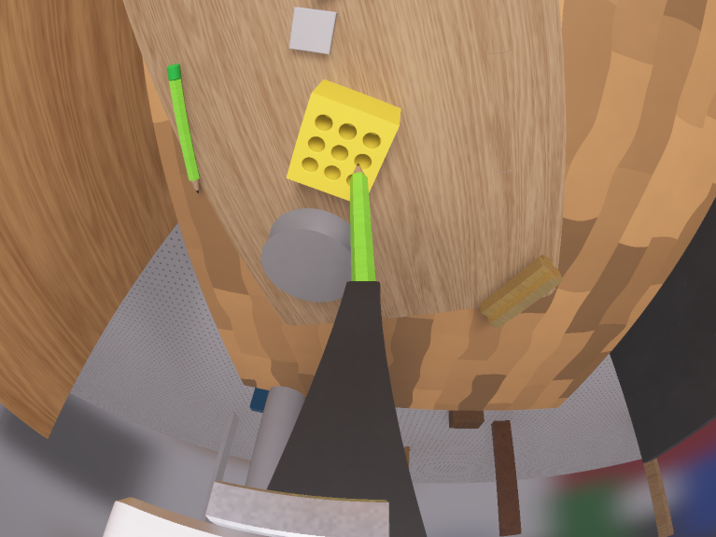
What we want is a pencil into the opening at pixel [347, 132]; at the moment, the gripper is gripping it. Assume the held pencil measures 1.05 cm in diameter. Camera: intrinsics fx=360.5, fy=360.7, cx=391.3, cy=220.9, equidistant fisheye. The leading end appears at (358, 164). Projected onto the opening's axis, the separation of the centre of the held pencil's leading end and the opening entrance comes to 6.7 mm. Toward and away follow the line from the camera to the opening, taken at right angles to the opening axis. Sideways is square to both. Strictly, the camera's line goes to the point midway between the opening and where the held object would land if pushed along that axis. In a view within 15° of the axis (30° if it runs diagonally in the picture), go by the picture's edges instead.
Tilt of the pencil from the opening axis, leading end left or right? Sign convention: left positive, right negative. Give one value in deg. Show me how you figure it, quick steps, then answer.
Leading end at (358, 164)
50 mm back along its center line: (360, 220)
If it were straight, that would be at (345, 211)
The difference has a component of 17.9 px right
At about 2.0 px/mm, that's 17.9 / 2.0 = 9.0 mm
Its back end leans asin(9.0 / 50) = 10° that way, so its leading end points left
Answer: 10
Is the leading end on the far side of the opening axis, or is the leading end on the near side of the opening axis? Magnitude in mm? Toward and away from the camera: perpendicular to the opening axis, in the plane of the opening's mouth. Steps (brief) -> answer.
Leading end at (358, 164), opening at (347, 132)
Gap along the axis ≈ 6.7 mm
Pushed straight in, it lands at (359, 159)
Its miss has a component of 21.9 px to the far side
Scale that way ≈ 1.46 px/mm
Offset = 21.9 / 1.46 = 15.0 mm
Answer: far side, 15.0 mm
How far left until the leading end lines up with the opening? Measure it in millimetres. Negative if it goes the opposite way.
12.4
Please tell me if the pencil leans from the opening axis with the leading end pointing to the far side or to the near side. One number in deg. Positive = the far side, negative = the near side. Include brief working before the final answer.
If it were straight, the pencil would be seen about 29° from end-on
It's seen about 34° from end-on
Its back end leans 34 - 29 = 5° to the far side, so its leading end points to the near side
Answer: -5
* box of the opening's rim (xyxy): [338, 123, 356, 140]
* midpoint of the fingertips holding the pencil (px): (364, 295)
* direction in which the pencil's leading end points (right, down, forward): [-0.09, -0.69, 0.72]
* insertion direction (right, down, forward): [0.05, -0.60, 0.80]
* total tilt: 11°
